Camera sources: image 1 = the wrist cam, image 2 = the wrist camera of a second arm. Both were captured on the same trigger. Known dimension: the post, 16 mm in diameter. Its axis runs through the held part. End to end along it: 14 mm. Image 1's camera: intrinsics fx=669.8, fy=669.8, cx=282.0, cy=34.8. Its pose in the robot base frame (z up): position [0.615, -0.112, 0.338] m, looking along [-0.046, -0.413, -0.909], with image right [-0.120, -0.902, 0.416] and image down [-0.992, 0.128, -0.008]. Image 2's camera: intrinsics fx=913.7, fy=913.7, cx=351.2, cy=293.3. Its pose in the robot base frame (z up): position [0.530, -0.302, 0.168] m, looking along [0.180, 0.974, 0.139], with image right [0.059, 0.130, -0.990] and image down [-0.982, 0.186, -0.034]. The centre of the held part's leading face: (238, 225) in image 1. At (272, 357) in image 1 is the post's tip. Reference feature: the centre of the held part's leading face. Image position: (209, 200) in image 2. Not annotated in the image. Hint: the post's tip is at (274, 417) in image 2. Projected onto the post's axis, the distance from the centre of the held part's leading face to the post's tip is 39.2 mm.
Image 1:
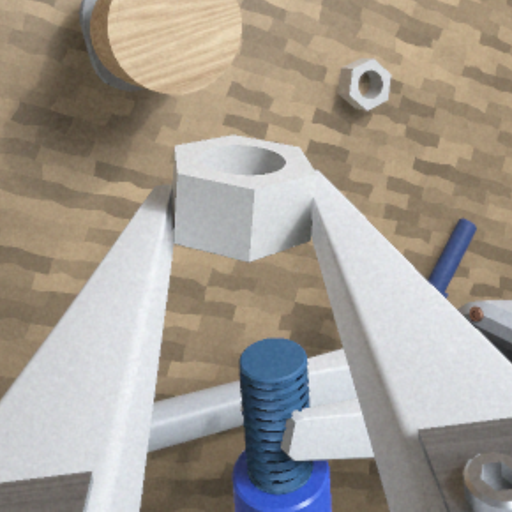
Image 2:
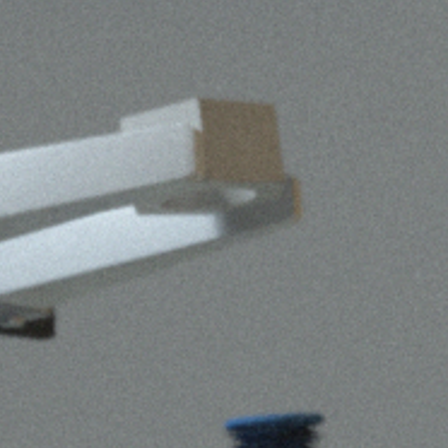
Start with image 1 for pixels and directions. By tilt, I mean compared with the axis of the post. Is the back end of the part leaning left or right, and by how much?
Right, 8.1°

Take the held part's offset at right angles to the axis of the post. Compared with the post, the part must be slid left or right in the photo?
Right

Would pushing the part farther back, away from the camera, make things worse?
No

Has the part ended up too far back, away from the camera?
No
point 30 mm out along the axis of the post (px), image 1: (263, 234)
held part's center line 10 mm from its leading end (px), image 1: (241, 177)
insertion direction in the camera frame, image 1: [0.06, 0.98, 0.17]
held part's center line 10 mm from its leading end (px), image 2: (201, 144)
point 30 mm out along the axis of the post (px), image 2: (262, 229)
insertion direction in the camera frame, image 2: [0.08, 0.98, -0.20]
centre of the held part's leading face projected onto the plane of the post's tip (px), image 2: (220, 427)
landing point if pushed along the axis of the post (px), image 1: (252, 403)
